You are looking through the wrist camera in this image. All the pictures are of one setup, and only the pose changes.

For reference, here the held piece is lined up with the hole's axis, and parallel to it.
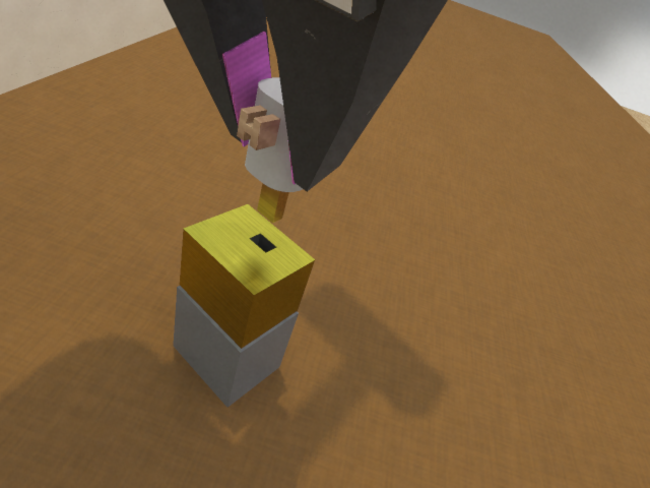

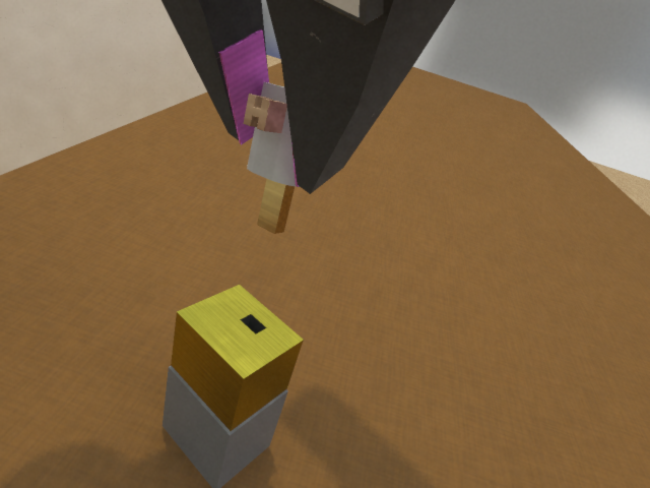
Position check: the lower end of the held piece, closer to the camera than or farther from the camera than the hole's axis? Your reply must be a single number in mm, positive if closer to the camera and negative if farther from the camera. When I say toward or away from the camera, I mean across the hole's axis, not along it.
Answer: -0.1

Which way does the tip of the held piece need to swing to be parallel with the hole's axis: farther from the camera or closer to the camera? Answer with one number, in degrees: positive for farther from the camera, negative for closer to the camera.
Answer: 12

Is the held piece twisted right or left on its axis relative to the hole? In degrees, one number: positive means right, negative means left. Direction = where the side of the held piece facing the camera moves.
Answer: 1
